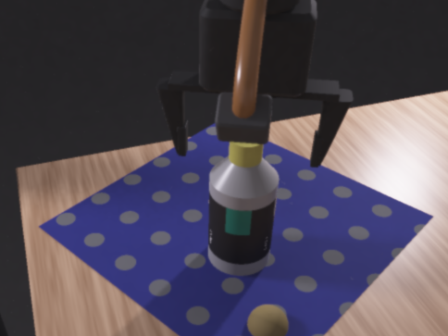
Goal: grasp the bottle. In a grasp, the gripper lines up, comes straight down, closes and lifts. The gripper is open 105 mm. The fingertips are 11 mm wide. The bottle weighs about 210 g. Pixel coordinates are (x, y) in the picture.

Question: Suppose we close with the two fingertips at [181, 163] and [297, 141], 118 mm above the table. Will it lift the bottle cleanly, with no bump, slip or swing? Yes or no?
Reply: Yes
